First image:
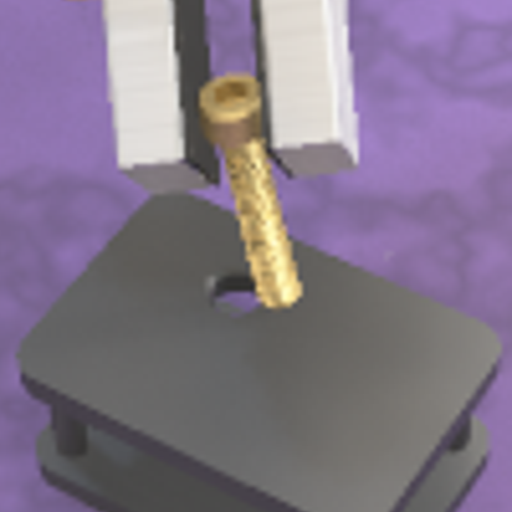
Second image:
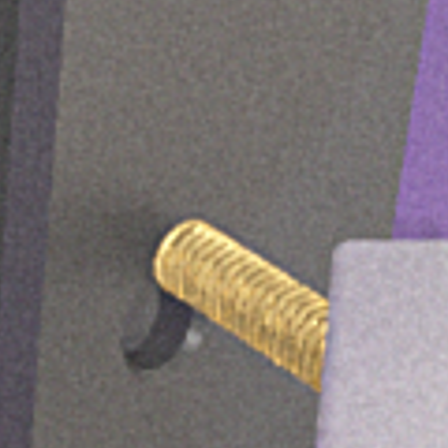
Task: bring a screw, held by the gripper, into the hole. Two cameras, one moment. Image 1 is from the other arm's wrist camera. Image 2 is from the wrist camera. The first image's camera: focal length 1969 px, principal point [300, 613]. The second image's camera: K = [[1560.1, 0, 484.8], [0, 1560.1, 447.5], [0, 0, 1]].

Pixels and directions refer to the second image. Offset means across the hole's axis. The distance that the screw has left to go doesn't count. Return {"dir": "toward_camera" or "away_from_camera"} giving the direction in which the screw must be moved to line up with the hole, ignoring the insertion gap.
{"dir": "away_from_camera"}
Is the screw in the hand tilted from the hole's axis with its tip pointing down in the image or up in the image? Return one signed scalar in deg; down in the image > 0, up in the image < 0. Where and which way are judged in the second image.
-10.0
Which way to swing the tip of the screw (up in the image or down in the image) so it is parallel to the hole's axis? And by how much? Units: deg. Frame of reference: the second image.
10.0 degrees down
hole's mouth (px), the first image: [236, 289]
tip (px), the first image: [279, 295]
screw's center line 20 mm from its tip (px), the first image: [252, 185]
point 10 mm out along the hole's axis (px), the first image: [234, 241]
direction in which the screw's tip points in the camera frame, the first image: [0.17, 0.61, 0.78]
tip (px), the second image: [182, 253]
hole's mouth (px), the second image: [165, 327]
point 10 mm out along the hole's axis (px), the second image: [258, 366]
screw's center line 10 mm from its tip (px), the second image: [274, 314]
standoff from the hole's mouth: 2 mm
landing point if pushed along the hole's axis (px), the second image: [165, 247]
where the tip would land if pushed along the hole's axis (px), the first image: [279, 303]
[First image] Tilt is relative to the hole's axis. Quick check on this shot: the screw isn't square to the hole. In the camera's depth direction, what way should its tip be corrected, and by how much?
Away from the camera, 6.0°
